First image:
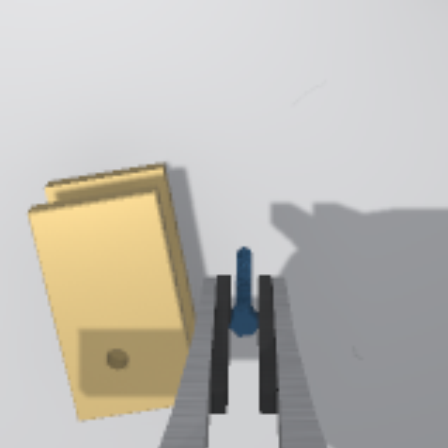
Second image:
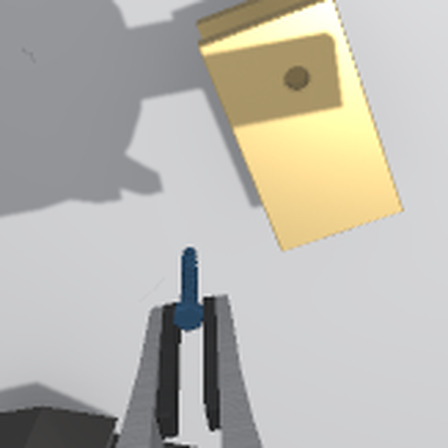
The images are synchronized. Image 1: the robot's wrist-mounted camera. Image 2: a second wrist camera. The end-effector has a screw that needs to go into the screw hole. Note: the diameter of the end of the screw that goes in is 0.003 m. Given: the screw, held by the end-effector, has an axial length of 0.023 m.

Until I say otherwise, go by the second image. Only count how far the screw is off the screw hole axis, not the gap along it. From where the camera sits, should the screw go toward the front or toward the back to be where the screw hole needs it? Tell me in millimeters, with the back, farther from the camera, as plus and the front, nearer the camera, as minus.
-28.8 mm
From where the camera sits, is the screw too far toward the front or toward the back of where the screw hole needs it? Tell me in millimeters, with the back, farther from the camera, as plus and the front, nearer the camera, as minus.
+28.8 mm
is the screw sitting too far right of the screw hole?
no
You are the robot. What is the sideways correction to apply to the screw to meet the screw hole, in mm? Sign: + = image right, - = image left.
+25.6 mm
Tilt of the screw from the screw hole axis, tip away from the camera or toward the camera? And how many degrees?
Away, 5 degrees
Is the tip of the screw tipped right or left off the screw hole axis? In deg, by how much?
0 degrees
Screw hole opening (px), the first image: [116, 360]
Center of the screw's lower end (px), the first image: [244, 253]
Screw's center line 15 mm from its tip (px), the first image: [243, 297]
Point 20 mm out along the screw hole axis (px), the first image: [100, 421]
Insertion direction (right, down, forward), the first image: [0.00, -0.22, 0.98]
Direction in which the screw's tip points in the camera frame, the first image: [0.00, -0.30, 0.95]
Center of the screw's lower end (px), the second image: [189, 253]
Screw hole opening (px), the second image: [297, 79]
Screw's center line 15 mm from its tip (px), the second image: [189, 294]
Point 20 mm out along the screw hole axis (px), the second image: [314, 120]
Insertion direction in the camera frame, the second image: [-0.02, -0.38, 0.93]
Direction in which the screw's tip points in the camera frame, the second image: [0.00, -0.30, 0.95]
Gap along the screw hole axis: 8.4 mm
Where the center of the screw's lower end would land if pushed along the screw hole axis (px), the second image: [189, 231]
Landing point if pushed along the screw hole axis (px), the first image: [244, 235]
